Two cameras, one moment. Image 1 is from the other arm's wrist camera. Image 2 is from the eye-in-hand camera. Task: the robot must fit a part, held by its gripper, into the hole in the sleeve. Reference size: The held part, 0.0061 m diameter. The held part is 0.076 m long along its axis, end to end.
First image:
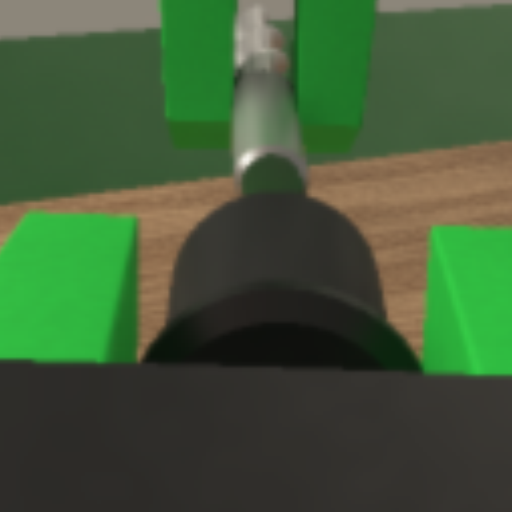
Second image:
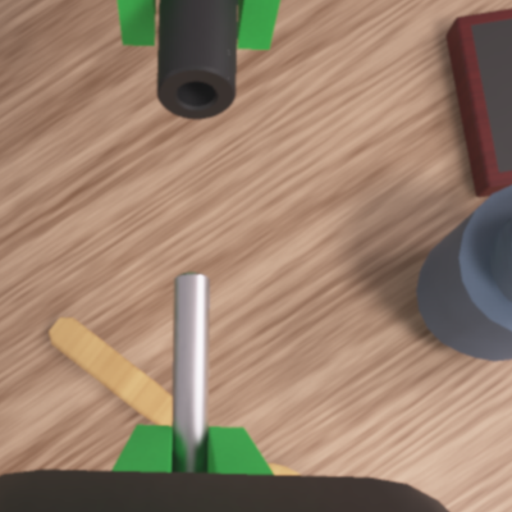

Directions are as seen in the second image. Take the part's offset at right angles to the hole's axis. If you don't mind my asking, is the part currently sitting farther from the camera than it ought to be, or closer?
farther
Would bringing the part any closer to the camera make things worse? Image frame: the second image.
No
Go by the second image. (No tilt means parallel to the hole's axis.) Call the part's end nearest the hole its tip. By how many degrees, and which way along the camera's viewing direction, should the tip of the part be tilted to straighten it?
2° away from the camera
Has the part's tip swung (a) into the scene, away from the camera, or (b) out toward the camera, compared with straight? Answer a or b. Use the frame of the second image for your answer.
b
